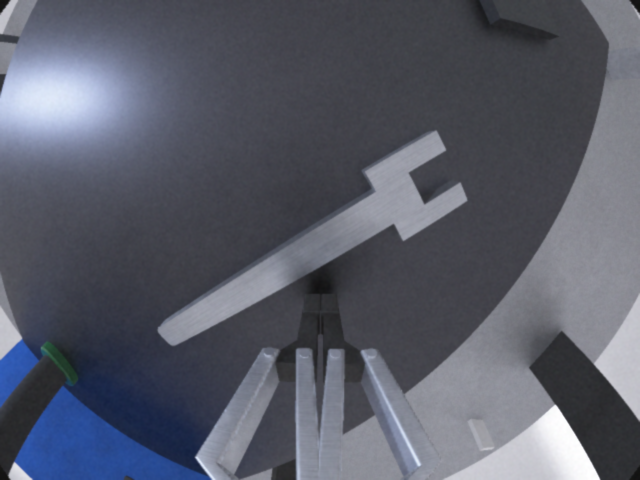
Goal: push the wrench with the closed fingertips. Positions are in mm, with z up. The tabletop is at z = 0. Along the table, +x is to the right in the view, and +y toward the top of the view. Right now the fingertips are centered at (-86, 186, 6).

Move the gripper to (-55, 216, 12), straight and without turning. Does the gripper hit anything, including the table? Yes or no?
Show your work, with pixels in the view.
Path of the gripper's tip: (320, 305) to (380, 263)
Height above the table: 6 mm to 12 mm
Nothing is in the way.
Answer: No

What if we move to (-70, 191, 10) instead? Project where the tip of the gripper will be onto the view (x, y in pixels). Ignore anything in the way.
(348, 302)

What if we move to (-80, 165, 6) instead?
(330, 331)

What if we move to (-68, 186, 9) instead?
(352, 308)
